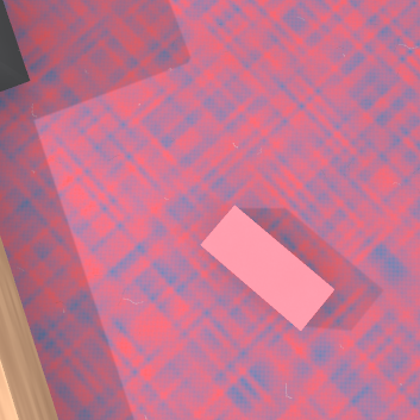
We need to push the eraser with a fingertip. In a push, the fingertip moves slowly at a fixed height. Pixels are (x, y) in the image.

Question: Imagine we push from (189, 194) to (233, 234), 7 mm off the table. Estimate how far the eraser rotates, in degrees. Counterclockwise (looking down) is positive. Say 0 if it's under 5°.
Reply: 0
